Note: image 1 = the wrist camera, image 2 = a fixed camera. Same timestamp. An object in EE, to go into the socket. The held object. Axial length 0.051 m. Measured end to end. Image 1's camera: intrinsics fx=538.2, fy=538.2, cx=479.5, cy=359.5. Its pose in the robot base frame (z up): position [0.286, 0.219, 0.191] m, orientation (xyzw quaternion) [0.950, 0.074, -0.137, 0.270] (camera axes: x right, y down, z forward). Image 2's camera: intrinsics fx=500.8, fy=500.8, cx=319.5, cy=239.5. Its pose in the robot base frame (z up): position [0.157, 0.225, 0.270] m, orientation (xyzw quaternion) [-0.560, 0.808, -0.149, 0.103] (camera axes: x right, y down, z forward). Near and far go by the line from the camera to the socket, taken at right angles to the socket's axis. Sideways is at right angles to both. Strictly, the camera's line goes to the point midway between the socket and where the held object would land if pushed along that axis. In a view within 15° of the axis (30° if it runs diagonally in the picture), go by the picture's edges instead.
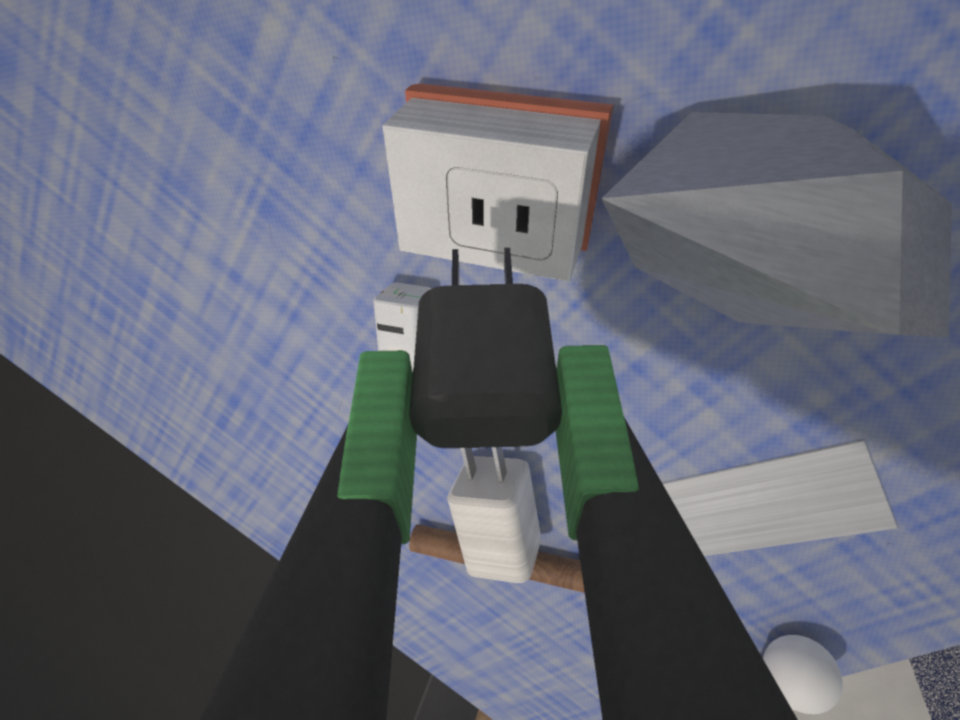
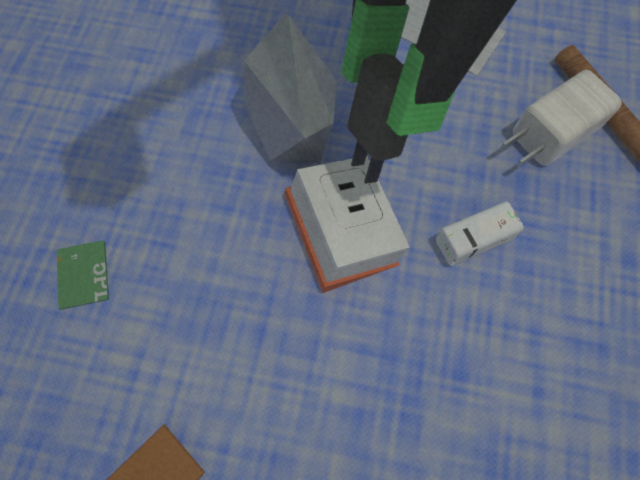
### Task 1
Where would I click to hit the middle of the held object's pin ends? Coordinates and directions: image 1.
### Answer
(481, 257)
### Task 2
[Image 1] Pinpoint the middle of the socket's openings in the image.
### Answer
(500, 215)
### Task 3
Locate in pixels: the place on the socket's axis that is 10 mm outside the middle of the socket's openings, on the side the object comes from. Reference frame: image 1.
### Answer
(489, 235)
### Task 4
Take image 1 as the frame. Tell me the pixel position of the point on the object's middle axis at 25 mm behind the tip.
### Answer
(483, 330)
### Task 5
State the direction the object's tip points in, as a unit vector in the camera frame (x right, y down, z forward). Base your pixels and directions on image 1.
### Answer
[-0.02, -0.77, 0.64]
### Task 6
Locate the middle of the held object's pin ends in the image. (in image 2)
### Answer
(363, 173)
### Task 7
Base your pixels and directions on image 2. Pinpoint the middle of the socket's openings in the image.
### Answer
(351, 197)
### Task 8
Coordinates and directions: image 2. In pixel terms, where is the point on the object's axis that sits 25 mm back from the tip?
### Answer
(377, 126)
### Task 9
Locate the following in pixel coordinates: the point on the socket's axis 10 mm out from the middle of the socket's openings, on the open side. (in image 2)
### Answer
(357, 186)
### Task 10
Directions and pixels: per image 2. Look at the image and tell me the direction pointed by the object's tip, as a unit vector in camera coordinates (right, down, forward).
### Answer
[-0.17, 0.70, 0.70]
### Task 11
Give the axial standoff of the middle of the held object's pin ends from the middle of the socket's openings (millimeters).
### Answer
19
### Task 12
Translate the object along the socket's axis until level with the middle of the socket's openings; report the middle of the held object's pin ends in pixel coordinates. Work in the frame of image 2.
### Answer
(351, 195)
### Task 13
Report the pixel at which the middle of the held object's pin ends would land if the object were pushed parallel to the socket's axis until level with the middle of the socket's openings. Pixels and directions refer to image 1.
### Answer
(503, 217)
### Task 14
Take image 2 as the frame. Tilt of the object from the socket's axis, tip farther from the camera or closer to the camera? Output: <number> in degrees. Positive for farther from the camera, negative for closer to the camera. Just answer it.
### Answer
-16
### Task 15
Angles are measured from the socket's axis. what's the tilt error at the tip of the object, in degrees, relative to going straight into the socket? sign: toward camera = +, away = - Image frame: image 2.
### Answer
+16°
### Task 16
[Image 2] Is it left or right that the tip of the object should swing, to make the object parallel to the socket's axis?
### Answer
Left
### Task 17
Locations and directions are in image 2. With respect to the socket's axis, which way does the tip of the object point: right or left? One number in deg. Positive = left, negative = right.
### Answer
-11
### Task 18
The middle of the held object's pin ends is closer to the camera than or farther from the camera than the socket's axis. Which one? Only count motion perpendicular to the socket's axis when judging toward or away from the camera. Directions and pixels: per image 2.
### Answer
Farther
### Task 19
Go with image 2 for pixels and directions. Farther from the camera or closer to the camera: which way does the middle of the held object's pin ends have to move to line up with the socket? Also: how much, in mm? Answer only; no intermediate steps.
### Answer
1 mm closer
